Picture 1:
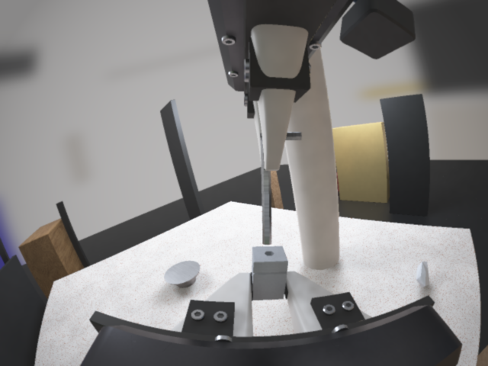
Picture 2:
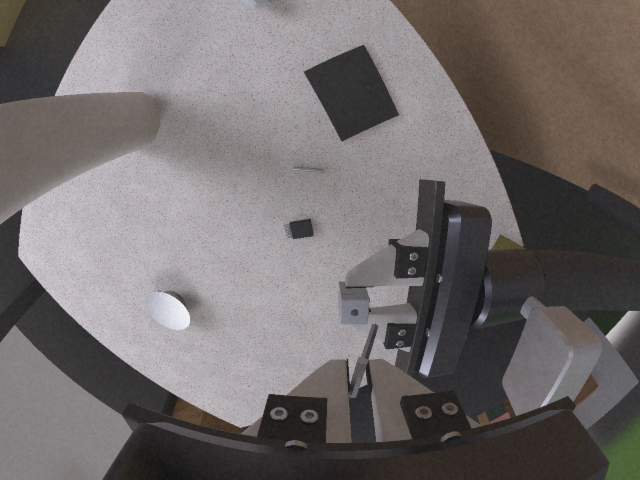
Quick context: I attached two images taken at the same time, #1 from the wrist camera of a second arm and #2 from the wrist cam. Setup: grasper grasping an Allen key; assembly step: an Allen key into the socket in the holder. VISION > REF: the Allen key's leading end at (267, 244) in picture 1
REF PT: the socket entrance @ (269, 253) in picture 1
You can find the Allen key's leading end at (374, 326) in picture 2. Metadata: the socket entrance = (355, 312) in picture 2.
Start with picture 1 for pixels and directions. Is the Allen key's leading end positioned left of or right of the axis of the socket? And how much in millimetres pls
Left, 1 mm
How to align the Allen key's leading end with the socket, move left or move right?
Right
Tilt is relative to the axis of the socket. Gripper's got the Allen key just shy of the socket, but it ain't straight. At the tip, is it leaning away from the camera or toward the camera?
Toward
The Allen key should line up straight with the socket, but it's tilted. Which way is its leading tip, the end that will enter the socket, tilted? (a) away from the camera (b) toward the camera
b
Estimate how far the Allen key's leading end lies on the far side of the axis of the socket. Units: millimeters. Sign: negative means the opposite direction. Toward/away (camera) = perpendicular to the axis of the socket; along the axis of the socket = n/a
-9
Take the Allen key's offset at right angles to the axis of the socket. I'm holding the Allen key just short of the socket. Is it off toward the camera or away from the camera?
It's off toward the camera.
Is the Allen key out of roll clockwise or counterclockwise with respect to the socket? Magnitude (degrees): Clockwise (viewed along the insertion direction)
Unclear from this view: somewhere between 22° clockwise and 10° counterclockwise. I'd look again from closer, or from another side.
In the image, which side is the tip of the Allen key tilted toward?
Right
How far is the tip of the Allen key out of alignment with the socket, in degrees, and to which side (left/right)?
3 degrees, right
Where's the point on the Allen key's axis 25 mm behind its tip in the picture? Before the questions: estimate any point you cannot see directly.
(266, 181)
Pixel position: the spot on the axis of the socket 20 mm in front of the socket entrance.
(271, 212)
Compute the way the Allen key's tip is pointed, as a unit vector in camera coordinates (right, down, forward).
[0.01, 0.99, -0.15]
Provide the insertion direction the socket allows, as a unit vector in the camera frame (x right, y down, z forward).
[0.00, 0.98, 0.19]
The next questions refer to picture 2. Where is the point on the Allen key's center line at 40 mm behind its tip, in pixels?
(355, 383)
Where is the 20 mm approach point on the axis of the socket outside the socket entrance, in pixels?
(360, 335)
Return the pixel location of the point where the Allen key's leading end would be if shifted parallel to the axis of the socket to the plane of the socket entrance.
(371, 316)
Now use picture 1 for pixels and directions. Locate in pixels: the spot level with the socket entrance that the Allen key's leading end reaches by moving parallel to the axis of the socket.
(265, 264)
